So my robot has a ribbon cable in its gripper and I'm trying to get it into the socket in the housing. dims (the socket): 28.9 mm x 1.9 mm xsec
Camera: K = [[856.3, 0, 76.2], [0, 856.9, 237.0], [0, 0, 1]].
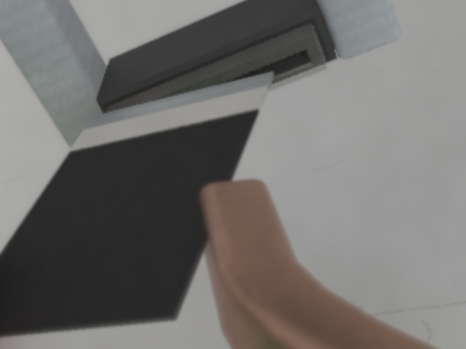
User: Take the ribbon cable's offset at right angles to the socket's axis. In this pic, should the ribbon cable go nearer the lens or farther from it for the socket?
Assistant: Farther
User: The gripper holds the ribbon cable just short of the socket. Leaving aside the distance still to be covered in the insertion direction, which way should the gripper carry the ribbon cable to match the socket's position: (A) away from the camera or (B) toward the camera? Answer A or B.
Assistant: A
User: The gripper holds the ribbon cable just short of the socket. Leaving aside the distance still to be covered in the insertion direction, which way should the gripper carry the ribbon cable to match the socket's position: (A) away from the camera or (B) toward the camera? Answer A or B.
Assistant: A
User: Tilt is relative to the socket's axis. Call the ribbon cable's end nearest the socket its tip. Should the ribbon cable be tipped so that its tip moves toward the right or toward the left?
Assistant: Its tip should move toward the left.
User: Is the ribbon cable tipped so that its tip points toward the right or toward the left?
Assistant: Its tip points toward the right.
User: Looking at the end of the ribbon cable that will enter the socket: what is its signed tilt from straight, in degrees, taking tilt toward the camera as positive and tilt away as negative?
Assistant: 6.0°
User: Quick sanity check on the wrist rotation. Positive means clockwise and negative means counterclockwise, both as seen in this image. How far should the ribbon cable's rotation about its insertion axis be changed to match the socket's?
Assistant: -3.2°
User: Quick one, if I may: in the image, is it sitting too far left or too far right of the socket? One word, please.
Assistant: left
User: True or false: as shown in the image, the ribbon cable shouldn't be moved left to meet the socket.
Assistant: True
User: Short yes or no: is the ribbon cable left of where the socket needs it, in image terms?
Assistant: Yes
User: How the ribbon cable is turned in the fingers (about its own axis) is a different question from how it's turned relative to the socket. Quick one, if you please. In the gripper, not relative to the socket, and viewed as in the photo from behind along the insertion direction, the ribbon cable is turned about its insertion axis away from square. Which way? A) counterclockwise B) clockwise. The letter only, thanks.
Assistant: A
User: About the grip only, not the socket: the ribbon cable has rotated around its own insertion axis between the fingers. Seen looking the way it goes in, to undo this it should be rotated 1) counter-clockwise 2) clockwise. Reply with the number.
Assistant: 2
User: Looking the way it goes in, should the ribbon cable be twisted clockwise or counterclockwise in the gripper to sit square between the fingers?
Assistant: It should be twisted clockwise in the gripper.
